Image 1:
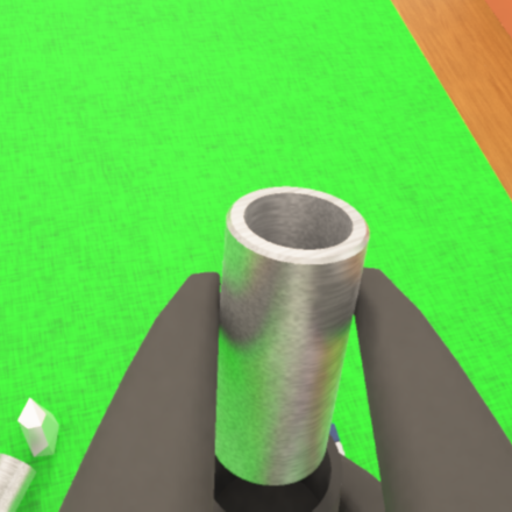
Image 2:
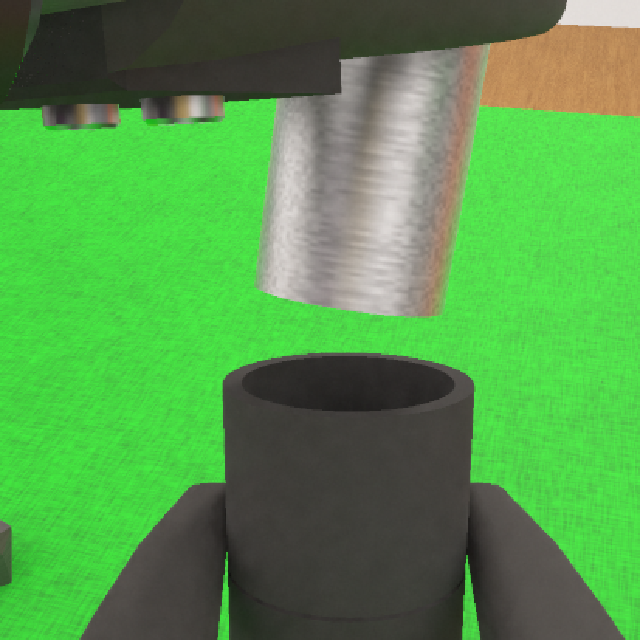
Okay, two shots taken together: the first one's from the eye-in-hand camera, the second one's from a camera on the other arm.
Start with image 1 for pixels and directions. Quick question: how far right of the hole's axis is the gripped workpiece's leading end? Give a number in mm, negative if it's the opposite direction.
0
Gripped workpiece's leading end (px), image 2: [348, 297]

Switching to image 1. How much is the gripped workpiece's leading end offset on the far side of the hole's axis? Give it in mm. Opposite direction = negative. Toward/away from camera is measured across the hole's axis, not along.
0
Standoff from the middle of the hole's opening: 12 mm
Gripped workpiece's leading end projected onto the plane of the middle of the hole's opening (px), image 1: [267, 465]

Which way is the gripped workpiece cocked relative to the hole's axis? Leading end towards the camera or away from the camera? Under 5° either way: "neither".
Towards

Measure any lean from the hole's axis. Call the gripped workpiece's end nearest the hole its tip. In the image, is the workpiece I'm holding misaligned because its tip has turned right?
No

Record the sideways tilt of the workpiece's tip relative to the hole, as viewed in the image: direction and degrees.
Left, 5°
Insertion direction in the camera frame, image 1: [0.00, 0.79, 0.61]
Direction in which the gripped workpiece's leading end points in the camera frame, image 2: [-0.14, 0.96, 0.23]
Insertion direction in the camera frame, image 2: [0.00, 0.96, 0.27]
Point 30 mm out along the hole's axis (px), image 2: [349, 173]
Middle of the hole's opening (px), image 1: [267, 465]
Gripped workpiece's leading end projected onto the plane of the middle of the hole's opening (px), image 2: [347, 380]
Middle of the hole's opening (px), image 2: [347, 380]
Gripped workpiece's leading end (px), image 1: [268, 435]
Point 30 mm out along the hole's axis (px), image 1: [269, 388]
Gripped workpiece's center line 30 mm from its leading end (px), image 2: [380, 82]
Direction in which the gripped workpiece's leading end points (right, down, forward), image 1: [-0.08, 0.86, 0.51]
